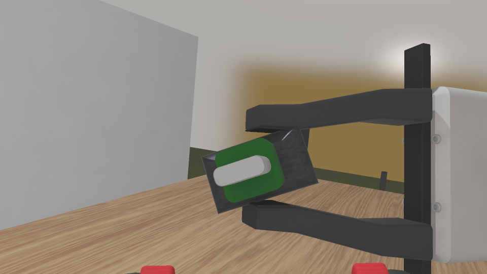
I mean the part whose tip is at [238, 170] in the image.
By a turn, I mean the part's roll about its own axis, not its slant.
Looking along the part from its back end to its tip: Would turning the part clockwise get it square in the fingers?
No
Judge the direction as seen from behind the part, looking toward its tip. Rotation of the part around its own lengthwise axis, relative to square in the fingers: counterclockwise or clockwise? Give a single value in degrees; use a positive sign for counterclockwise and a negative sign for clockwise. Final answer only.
-20
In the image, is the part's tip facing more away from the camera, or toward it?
Toward
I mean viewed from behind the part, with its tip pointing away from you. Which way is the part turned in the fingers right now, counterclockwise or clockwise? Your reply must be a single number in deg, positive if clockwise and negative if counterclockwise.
20
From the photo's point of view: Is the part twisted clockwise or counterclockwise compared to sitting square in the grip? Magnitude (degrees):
20° counterclockwise
